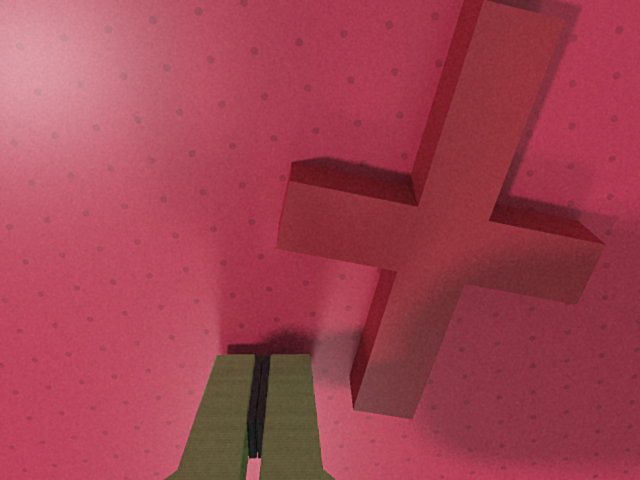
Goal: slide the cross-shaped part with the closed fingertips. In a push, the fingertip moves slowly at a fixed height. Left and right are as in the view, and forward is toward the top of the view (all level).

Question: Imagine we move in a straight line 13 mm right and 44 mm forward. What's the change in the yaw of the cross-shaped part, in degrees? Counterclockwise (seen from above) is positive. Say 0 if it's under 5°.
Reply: -22

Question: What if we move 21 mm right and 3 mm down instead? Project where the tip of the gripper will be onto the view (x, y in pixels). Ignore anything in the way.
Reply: (352, 361)
